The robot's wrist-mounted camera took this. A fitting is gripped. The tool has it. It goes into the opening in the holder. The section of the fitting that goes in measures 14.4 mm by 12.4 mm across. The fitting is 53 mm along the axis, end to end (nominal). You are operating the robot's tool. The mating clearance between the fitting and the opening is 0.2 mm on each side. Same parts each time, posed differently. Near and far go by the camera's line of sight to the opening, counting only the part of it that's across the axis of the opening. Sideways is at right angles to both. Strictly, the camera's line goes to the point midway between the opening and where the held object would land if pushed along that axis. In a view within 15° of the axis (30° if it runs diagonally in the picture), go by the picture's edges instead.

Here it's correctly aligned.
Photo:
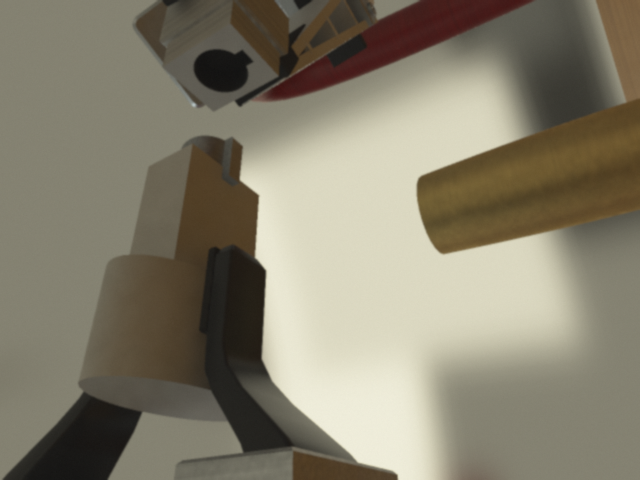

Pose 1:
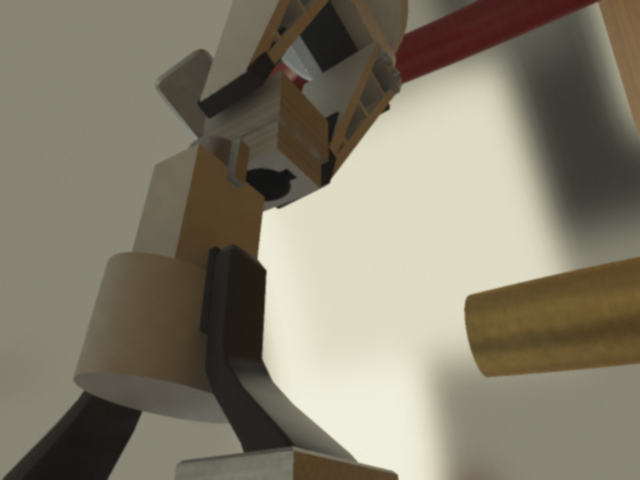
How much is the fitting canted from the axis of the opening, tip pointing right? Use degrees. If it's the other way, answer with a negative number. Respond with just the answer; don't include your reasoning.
+3
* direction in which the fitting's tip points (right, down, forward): [0.04, -0.85, 0.53]

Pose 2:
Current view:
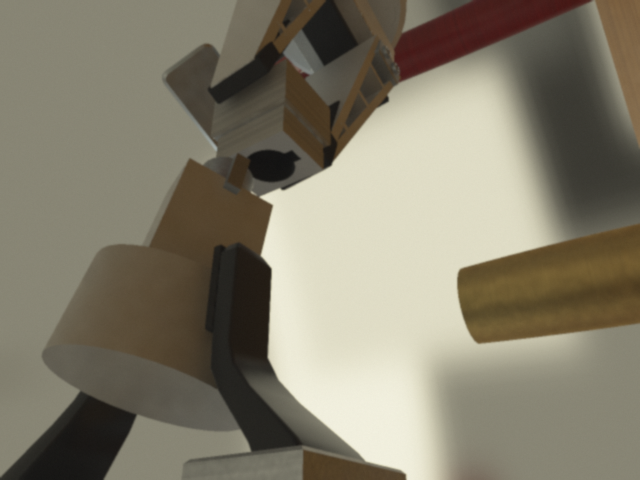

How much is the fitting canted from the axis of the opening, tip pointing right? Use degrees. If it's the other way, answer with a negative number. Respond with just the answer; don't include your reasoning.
+8
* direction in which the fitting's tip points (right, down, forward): [0.10, -0.71, 0.69]

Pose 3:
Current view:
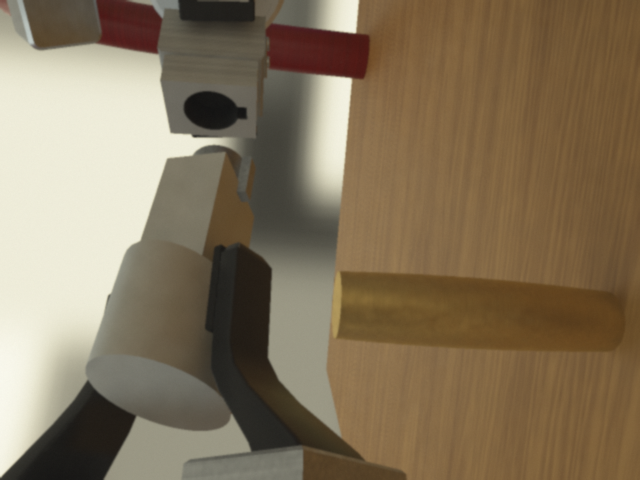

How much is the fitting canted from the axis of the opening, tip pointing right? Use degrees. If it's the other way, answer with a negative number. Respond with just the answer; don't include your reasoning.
+6
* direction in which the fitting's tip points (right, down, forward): [0.05, -0.79, 0.61]

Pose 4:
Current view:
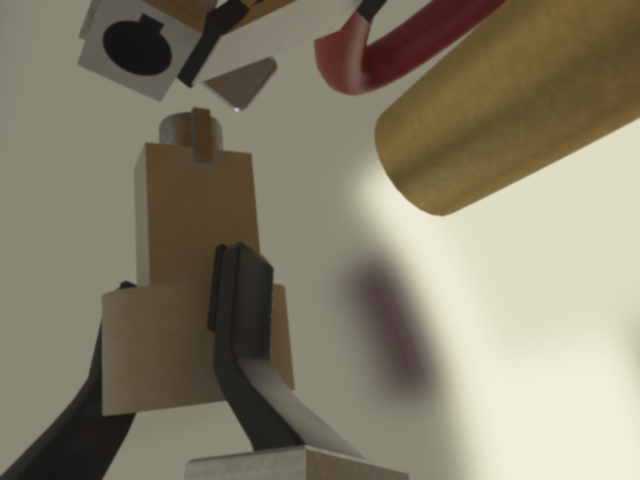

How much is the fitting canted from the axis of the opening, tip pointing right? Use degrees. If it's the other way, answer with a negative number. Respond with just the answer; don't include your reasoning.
-12
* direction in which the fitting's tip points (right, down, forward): [-0.11, -0.96, 0.25]

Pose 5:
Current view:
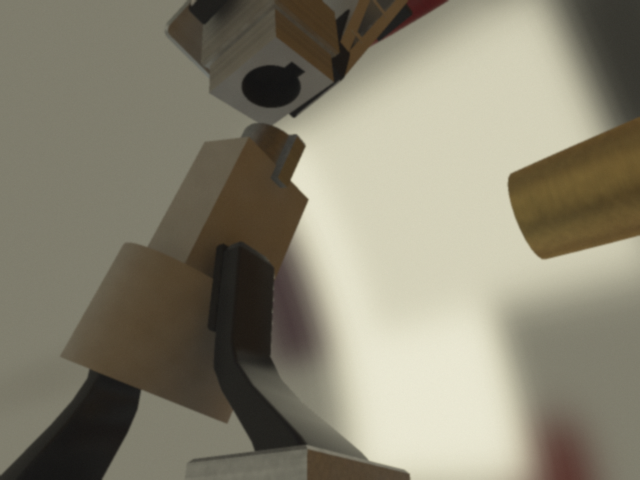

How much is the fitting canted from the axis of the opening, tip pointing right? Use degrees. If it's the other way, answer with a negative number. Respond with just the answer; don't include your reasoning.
+24
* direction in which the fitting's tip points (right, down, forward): [0.35, -0.86, 0.37]

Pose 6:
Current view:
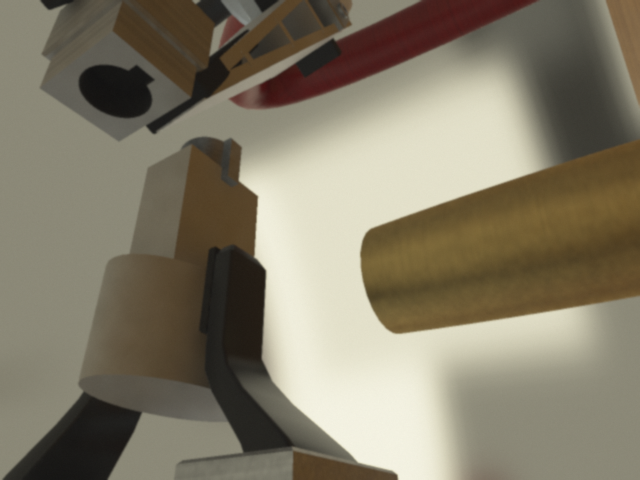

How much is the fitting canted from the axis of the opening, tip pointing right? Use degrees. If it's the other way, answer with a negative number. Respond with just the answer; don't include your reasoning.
0
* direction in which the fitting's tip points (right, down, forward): [-0.01, -0.85, 0.53]

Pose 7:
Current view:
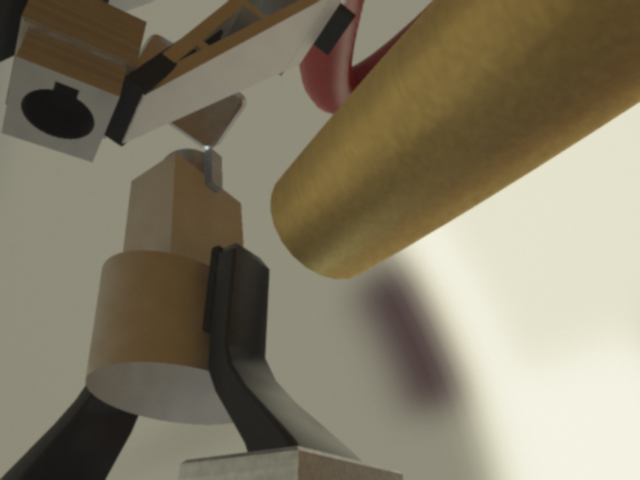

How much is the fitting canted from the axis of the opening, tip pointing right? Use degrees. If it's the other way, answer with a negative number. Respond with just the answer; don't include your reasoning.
-3
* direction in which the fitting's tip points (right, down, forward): [-0.14, -0.78, 0.61]
